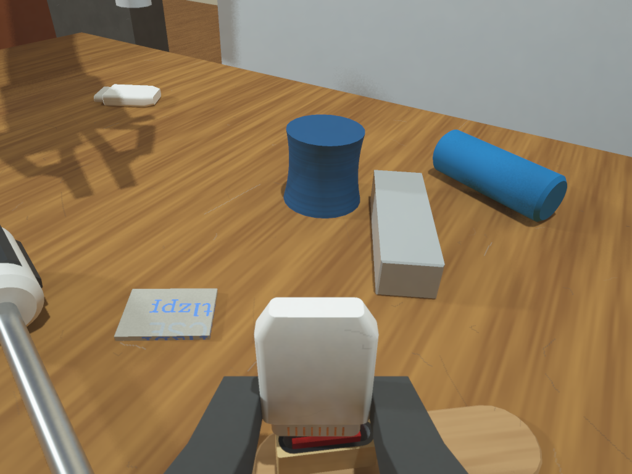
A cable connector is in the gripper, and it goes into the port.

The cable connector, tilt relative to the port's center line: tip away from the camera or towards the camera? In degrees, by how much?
towards, 1°
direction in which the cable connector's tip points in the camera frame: [0.00, 0.83, 0.56]
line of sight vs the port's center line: 32°
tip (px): (315, 427)
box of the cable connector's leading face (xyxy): [271, 418, 360, 436]
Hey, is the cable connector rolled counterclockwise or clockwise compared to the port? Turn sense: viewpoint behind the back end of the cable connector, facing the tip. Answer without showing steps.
clockwise
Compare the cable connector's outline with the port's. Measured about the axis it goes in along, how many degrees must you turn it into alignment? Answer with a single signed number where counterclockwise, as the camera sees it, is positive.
+8 degrees
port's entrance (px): (326, 435)
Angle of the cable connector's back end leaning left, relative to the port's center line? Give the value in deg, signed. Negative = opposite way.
+2
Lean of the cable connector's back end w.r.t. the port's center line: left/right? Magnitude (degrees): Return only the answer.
left, 2°
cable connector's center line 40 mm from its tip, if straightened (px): (323, 314)
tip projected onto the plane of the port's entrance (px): (315, 436)
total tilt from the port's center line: 3°
